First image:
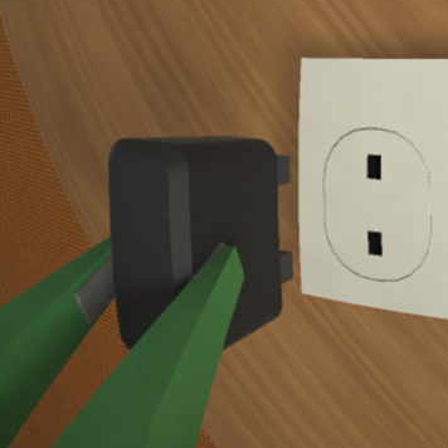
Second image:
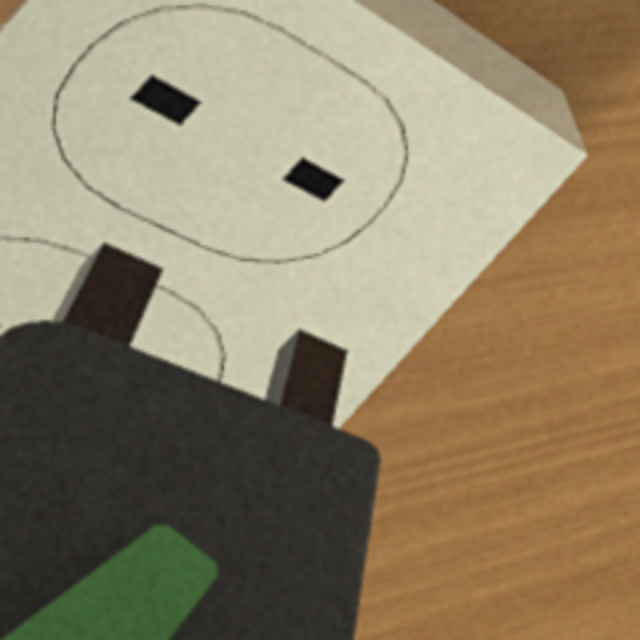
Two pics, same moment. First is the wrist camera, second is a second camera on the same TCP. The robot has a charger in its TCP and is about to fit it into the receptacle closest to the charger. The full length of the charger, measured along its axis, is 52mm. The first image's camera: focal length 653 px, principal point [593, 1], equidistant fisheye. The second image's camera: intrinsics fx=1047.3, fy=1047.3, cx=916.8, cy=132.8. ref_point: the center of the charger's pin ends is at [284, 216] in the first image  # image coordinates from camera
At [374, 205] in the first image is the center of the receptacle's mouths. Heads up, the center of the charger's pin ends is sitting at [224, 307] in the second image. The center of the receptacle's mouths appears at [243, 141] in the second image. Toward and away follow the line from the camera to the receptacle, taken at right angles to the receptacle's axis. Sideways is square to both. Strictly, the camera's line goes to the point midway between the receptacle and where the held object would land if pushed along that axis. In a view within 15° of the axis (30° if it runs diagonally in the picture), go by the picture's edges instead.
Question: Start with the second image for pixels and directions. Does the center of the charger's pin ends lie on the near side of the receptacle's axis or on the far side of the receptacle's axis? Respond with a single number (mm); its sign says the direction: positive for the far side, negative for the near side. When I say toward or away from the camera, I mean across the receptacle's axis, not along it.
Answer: 1
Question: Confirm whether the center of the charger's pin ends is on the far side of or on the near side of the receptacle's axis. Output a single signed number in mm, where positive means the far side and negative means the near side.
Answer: 1
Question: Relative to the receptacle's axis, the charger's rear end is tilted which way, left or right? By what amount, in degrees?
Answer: Left, 5 degrees
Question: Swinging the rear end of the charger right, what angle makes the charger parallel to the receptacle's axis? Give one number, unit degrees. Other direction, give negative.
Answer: 5
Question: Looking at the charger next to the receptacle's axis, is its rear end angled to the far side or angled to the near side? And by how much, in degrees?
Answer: Far side, 10 degrees
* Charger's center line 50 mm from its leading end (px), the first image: [149, 256]
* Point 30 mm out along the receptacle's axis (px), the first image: [313, 218]
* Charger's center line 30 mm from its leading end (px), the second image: [148, 525]
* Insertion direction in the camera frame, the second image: [-0.42, -0.42, 0.80]
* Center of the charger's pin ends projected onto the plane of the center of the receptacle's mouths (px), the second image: [255, 150]
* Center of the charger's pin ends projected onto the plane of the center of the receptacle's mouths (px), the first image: [375, 198]
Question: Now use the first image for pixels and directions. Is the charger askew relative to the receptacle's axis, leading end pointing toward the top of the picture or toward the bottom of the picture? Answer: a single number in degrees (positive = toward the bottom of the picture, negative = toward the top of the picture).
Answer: -3
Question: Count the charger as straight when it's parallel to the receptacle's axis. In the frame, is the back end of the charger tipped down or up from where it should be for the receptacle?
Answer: down
